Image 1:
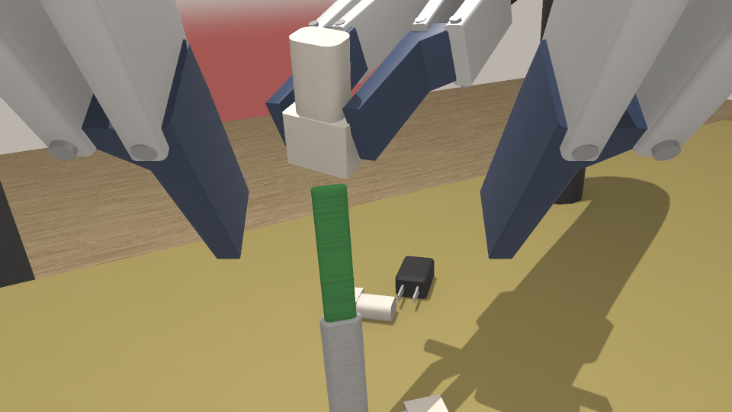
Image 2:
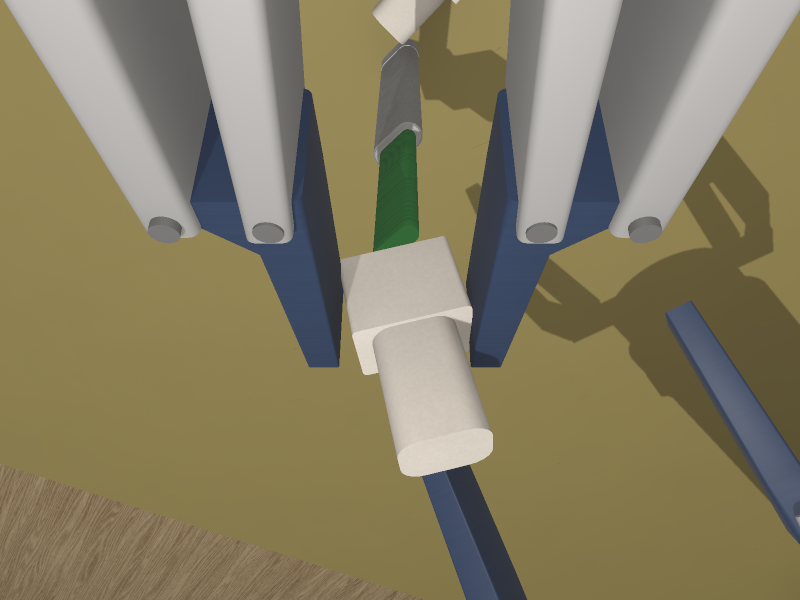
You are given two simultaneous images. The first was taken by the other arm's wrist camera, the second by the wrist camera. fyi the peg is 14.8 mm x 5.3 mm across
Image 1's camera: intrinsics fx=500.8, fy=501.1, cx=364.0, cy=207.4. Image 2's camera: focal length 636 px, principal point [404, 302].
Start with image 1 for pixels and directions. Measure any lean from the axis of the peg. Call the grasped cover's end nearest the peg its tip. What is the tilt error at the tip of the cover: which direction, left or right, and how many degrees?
Left, 2°
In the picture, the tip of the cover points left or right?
left
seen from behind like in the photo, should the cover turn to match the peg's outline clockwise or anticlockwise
anticlockwise
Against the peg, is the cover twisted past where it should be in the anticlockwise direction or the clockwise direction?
clockwise
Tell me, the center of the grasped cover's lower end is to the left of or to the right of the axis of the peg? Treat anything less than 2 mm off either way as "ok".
ok
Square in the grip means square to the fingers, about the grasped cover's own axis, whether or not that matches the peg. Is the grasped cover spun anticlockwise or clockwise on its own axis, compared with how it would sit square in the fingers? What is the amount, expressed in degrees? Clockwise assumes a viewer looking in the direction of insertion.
6° anticlockwise
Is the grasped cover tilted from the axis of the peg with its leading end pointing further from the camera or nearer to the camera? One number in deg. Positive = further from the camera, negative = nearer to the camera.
17
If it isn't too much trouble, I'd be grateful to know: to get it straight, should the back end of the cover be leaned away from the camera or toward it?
Away
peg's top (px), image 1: [328, 187]
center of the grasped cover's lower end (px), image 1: [326, 160]
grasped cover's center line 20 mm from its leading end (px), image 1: [324, 115]
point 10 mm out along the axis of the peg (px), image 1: [326, 163]
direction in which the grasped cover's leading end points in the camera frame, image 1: [0.00, 0.77, 0.63]
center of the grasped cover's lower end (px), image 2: [396, 270]
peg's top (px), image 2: [395, 245]
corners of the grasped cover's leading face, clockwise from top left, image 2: [336, 259], [446, 234], [450, 281], [349, 304]
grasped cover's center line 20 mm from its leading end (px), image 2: [413, 334]
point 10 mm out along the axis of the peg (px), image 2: [395, 267]
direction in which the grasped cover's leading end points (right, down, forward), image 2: [-0.20, -0.75, 0.63]
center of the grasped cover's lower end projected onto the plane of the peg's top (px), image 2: [396, 245]
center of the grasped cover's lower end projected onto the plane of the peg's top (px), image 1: [329, 187]
